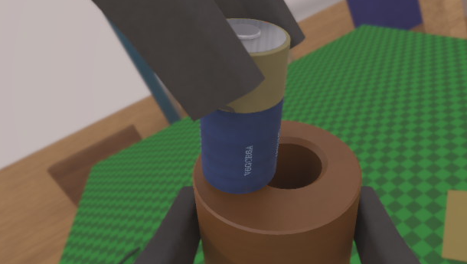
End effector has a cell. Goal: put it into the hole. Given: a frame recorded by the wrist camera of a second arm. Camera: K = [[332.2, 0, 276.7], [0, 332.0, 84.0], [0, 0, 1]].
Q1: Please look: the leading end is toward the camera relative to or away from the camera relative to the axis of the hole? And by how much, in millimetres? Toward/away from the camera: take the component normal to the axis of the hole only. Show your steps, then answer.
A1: Leading end at (239, 165), hole at (287, 160)
Gap along the axis ≈ 2.7 mm
Pushed straight in, it lands at (239, 171)
Its miss has a component of 9.7 px toward the camera
Scale that way ≈ 1.8 px/mm
Offset = 9.7 / 1.8 = 5.4 mm
So: Toward, 5.4 mm
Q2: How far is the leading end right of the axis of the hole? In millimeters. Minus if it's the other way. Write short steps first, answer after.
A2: Leading end at (239, 165), hole at (287, 160)
Gap along the axis ≈ 2.7 mm
Pushed straight in, it lands at (239, 171)
Its miss has a component of 47.6 px left
Scale that way ≈ 2.73 px/mm
Offset = 47.6 / 2.73 = 17.4 mm
So: -17.4
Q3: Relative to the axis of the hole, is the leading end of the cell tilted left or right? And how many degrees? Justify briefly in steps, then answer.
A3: Leading end at (239, 165)
50 mm back along its center line: (244, 33)
If it were straight, that would be at (230, 28)
The difference has a component of 14.3 px right
At about 3.55 px/mm, that's 14.3 / 3.55 = 4.0 mm
Its rear end leans asin(4.0 / 50) = 5° that way, so its leading end points left
So: Left, 5 degrees
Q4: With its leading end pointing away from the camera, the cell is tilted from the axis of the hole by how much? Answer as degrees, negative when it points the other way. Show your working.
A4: Leading end at (239, 165)
50 mm back along its center line: (244, 33)
If it were straight, that would be at (230, 28)
The difference has a component of 4.8 px toward the camera
At about 1.06 px/mm, that's 4.8 / 1.06 = 4.5 mm
Its rear end leans asin(4.5 / 50) = 5° that way, so its leading end points away from the camera
So: +5
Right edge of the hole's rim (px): (321, 158)
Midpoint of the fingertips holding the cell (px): (256, 74)
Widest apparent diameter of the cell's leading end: 74 px
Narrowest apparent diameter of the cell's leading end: 53 px
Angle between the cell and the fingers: 42 degrees
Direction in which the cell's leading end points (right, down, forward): [-0.08, 0.85, 0.51]
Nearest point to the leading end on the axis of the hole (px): (287, 154)
